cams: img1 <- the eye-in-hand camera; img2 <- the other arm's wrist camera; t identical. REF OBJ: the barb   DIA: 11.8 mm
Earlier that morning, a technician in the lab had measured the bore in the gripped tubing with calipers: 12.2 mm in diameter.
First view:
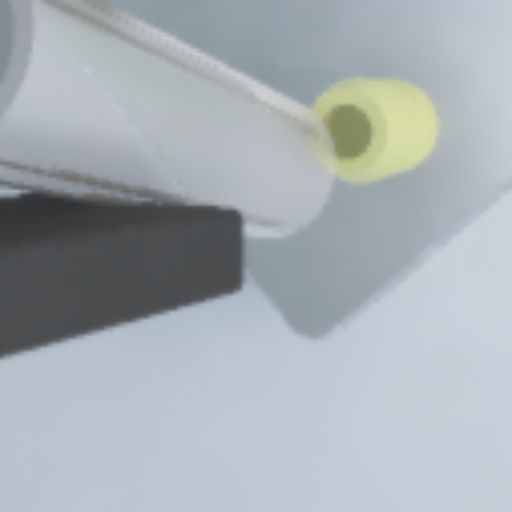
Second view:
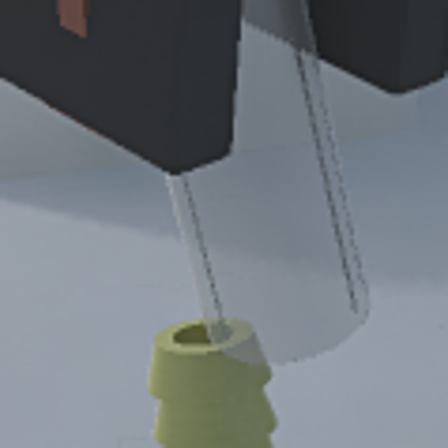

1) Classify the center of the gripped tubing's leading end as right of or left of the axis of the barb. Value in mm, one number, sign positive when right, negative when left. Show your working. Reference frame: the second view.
Leading end at (289, 318), barb at (204, 334)
Gap along the axis ≈ 1.9 mm
Pushed straight on, it lands at (291, 337)
Its miss has a component of 86.7 px right
Scale that way ≈ 10.93 px/mm
Offset = 86.7 / 10.93 = 7.9 mm
Answer: 7.9

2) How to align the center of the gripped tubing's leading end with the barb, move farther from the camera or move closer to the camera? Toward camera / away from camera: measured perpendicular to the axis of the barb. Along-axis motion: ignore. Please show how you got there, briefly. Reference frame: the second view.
The second view: leading end at (289, 318), barb at (204, 334)
The first view: leading end at (272, 168), barb at (345, 131)
Let g be the gap along the axis, d the offset away from the second view's camera, and s the offset to the right in the second view
s ≈ 7.9 mm
In the second view it looks 0.5 mm out along the axis: 0.94 g + 0.35 d - 0.01 s = 0.5
In the first view it looks 8.3 mm out along the axis: 0.3 g - 0.64 d + 0.71 s = 8.3
Solving: g = 1.9 mm, d = -3.3 mm
Answer: farther

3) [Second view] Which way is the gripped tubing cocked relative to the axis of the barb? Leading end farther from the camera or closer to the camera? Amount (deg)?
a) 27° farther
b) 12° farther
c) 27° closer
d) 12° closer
b
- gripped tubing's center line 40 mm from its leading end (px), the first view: (26, 81)
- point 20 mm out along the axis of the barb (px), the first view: (278, 140)
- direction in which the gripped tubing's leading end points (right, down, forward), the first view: [0.32, 0.22, 0.92]
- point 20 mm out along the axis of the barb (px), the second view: (179, 127)
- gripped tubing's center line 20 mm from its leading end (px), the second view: (243, 128)
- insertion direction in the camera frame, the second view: [0.12, 0.92, 0.37]
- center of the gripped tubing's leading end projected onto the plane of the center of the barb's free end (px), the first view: (278, 167)

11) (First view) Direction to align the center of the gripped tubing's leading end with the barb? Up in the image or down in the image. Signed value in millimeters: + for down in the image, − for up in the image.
-2.6
